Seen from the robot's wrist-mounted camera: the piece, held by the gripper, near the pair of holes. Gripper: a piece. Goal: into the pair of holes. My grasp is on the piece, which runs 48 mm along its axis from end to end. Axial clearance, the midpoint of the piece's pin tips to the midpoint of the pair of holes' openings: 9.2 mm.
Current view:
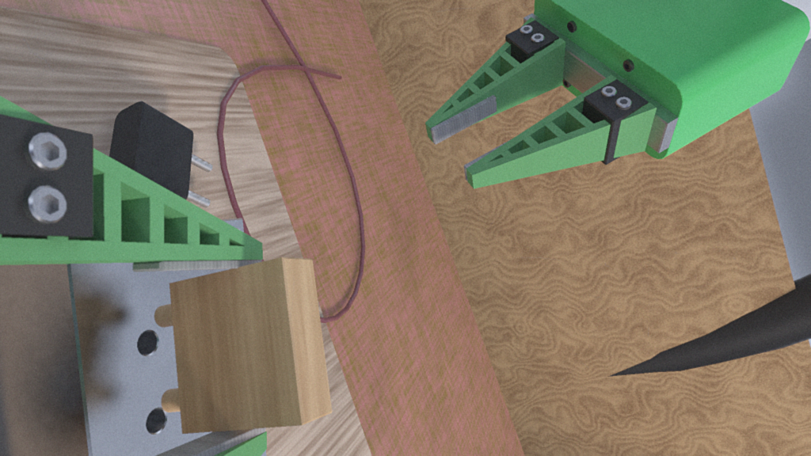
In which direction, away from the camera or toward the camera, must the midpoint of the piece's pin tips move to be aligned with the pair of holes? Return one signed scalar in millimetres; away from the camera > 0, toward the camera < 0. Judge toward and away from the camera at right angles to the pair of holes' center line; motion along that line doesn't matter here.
5.5
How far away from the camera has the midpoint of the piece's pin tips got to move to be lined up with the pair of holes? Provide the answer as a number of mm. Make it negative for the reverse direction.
5.5
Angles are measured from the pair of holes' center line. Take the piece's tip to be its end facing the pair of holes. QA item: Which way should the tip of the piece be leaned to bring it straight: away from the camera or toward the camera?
The tip should be leaned 2.6° toward the camera.
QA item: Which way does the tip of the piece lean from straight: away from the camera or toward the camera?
The tip leans 2.6° away from the camera.
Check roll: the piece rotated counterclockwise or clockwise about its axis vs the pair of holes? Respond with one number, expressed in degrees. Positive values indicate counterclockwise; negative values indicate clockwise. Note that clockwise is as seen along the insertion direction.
-9.0
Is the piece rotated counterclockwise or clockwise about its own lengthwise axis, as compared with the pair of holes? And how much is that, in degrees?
clockwise, 9.0°
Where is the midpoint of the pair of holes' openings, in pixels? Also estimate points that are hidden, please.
(152, 382)
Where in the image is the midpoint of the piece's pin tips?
(165, 358)
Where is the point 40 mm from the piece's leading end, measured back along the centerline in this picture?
(282, 340)
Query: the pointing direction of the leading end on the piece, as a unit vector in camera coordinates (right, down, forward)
[-0.89, 0.21, 0.40]
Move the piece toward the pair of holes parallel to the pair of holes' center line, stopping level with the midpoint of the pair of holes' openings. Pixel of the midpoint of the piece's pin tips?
(141, 357)
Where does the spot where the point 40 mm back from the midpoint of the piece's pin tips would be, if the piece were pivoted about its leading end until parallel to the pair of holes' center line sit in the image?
(285, 363)
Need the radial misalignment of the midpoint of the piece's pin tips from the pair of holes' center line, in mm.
8.6 mm
